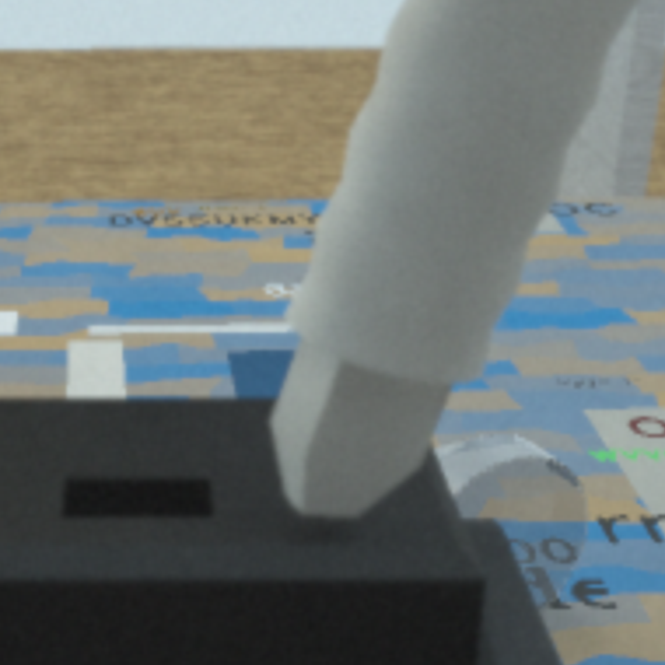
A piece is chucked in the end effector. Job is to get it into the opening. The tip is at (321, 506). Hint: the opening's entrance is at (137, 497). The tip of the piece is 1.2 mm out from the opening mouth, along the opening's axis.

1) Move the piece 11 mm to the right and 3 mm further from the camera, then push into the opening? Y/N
No. That move goes the wrong way. Swing the piece's rear end 17° to the left, pivoting on its tip. Twist it 23° clockwise, as seen from its rear end. Move the piece 11 mm to the left and 3 mm further from the camera. Then slide it straight in.

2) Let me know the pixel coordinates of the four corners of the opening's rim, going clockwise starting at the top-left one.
(64, 478), (210, 478), (214, 517), (61, 517)

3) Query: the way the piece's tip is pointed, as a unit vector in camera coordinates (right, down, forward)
[-0.29, 0.88, 0.37]

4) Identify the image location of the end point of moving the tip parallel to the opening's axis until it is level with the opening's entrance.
(320, 525)
